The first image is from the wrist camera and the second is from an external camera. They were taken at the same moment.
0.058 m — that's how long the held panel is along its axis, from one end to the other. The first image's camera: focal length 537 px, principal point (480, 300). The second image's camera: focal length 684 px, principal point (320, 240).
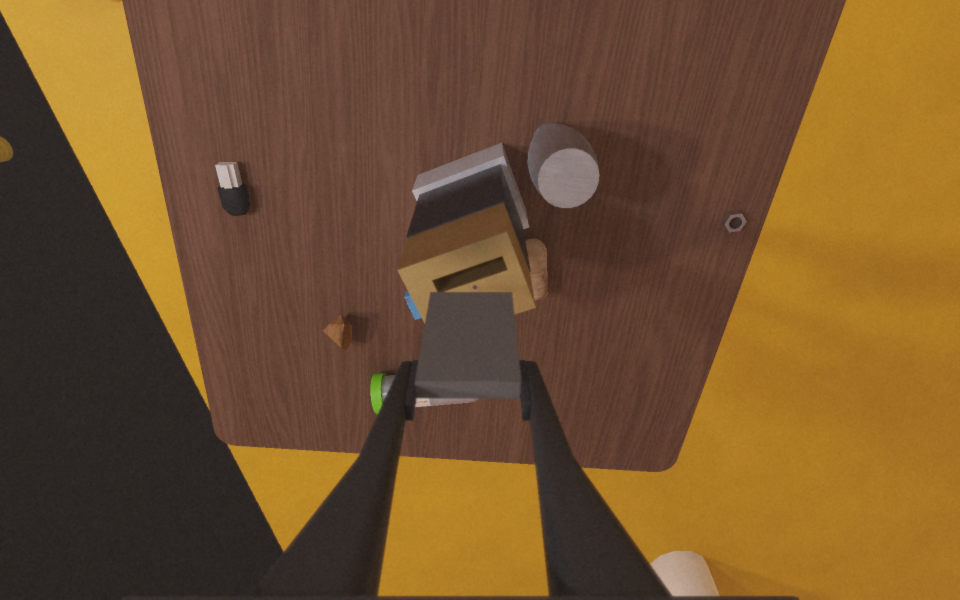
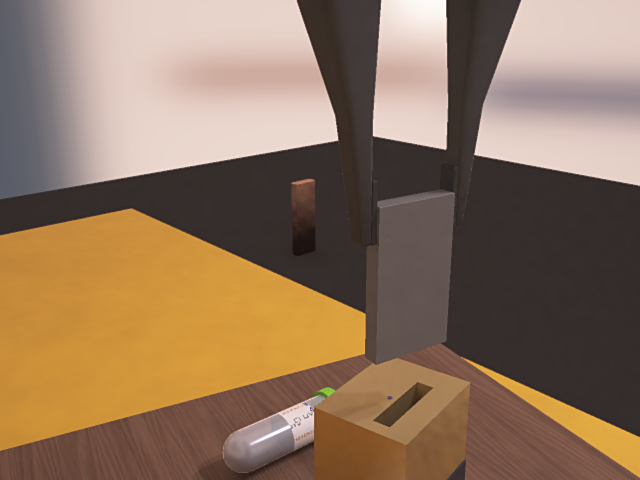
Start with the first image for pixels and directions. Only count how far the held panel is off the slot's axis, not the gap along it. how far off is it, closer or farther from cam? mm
closer, 1.4 mm
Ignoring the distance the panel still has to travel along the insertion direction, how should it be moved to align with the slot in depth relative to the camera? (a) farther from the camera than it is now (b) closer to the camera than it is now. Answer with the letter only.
a
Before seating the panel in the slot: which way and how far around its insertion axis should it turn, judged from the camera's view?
counterclockwise 21°
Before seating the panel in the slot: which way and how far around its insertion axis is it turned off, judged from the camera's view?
clockwise 21°
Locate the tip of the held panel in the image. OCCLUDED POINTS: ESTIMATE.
(471, 299)
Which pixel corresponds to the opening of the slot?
(469, 275)
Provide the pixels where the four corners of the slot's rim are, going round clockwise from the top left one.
(431, 280), (502, 255), (507, 269), (438, 293)
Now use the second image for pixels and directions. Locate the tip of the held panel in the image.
(406, 349)
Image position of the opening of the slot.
(404, 403)
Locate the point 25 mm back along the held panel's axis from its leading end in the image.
(408, 287)
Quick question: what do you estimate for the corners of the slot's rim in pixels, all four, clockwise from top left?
(372, 420), (417, 382), (433, 387), (389, 427)
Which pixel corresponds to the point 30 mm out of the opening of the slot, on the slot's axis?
(407, 333)
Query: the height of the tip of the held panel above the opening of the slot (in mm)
24.1
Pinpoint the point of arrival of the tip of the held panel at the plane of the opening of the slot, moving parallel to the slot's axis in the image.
(404, 406)
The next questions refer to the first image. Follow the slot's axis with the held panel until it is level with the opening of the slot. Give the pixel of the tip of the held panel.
(472, 272)
